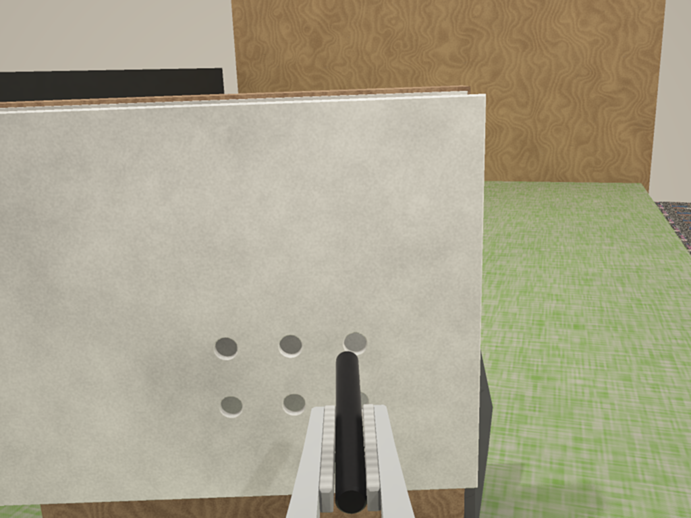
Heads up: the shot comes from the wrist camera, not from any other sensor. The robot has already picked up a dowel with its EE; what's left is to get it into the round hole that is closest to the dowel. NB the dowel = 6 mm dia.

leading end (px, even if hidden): (347, 360)
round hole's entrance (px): (355, 343)
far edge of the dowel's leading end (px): (347, 368)
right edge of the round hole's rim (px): (366, 343)
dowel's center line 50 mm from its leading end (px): (350, 476)
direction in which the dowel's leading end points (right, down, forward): [-0.01, -0.30, 0.96]
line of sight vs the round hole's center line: 23 deg
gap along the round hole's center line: 0.0098 m
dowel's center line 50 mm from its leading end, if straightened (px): (351, 470)
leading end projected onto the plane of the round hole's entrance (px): (346, 345)
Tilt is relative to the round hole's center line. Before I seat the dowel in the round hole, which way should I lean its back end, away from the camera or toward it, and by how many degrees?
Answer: Toward the camera, by 2 degrees.
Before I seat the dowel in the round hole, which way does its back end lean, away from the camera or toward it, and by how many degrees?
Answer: Away from the camera, by 2 degrees.
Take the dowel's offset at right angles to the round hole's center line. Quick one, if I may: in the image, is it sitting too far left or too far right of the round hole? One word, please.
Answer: left
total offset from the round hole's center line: 0.0025 m
